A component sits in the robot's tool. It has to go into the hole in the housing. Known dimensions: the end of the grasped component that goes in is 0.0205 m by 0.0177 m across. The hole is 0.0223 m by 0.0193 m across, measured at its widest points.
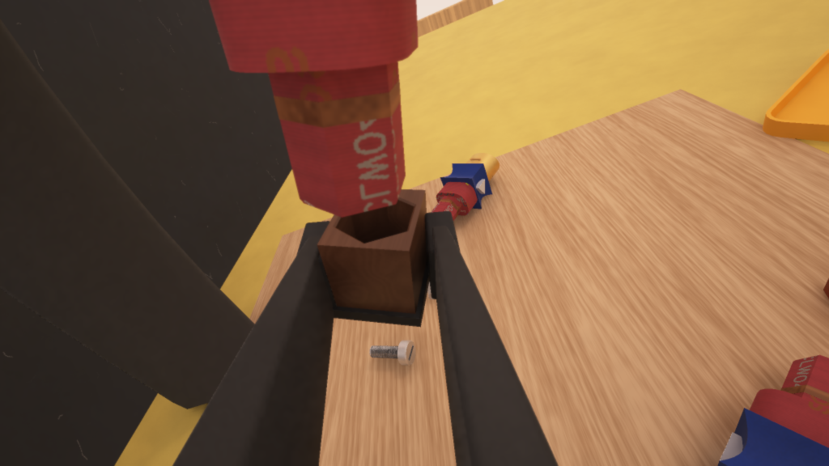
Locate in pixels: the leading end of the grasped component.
(355, 191)
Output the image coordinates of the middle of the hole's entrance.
(375, 215)
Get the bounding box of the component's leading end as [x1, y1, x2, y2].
[306, 172, 402, 215]
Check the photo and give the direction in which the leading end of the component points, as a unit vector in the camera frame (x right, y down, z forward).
[0.05, 0.83, 0.55]
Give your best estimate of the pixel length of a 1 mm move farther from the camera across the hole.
2.2
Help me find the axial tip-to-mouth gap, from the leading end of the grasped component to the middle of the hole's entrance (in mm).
21.2
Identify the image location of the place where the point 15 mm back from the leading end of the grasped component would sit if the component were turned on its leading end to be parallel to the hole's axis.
(339, 113)
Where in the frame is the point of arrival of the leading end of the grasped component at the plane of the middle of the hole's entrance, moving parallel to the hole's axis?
(372, 270)
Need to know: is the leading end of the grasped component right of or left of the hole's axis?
left
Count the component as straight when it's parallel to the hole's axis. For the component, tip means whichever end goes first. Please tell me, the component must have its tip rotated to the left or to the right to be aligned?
To the right.
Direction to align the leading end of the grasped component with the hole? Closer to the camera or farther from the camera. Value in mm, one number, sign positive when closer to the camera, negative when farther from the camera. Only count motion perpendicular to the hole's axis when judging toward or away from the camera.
-20.8
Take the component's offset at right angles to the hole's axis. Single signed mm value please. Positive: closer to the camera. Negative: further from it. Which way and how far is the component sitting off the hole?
20.8
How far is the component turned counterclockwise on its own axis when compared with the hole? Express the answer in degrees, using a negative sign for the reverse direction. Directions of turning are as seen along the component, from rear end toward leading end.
3.8
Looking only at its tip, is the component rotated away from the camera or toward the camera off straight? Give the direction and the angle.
Toward the camera, 6.9°
